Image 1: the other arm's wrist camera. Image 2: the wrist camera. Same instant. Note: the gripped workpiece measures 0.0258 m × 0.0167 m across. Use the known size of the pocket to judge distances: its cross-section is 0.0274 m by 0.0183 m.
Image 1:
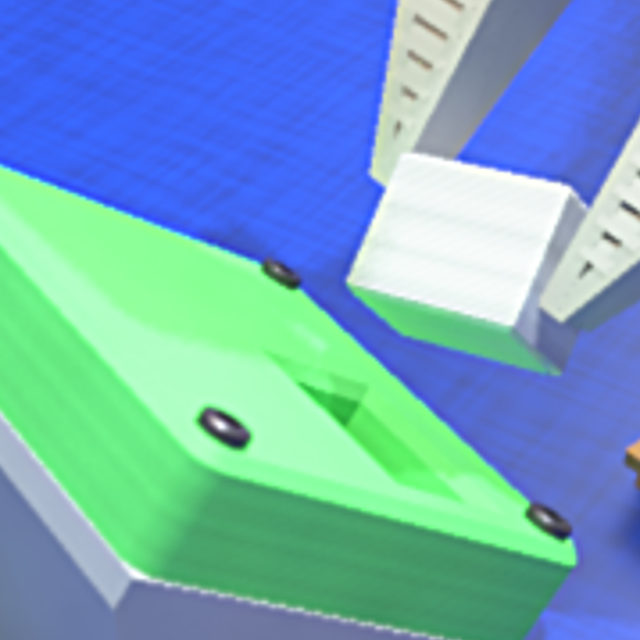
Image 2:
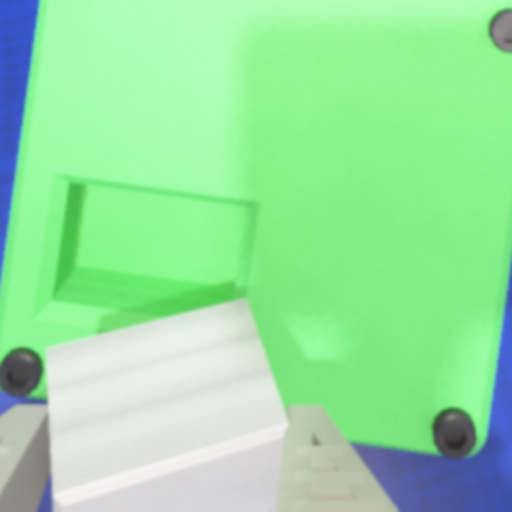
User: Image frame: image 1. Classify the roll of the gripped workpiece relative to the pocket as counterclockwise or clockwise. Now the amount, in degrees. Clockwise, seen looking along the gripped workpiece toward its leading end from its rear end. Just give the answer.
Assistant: 8.0° counterclockwise

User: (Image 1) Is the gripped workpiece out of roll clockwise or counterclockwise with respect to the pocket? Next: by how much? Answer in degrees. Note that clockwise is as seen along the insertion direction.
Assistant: 8.0° counterclockwise

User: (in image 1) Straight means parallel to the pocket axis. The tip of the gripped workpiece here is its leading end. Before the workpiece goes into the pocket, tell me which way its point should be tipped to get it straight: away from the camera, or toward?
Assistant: Away

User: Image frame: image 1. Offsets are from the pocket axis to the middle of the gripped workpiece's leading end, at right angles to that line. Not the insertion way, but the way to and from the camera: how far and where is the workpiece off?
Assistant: 7.7 mm too far from the camera

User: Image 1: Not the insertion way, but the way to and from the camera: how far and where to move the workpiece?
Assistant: 7.7 mm closer to the camera

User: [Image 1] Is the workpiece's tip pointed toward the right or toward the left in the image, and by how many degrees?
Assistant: Toward the right, 9.8°

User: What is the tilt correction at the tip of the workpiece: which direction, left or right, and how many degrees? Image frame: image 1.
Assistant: Left, 9.8°
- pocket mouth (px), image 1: (383, 431)
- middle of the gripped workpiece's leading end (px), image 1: (451, 333)
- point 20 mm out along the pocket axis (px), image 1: (466, 302)
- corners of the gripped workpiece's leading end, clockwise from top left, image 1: (351, 291), (507, 333), (552, 376), (401, 334)
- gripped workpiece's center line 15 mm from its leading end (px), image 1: (495, 231)
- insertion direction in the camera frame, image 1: [-0.52, 0.82, 0.25]
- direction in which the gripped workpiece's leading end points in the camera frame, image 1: [-0.39, 0.91, -0.15]
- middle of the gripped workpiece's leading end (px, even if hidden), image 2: (149, 369)
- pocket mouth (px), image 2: (146, 260)
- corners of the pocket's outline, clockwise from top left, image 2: (64, 187), (245, 213), (228, 334), (47, 308)
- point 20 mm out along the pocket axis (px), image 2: (111, 345)
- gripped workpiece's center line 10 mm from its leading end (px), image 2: (162, 437)
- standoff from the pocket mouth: 14.2 mm
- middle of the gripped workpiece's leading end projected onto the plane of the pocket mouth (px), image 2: (169, 306)
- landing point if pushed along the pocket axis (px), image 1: (394, 422)

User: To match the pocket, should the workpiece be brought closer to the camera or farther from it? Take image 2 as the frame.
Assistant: Closer

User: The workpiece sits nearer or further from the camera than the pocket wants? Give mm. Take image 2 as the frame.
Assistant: Further, 5.2 mm.
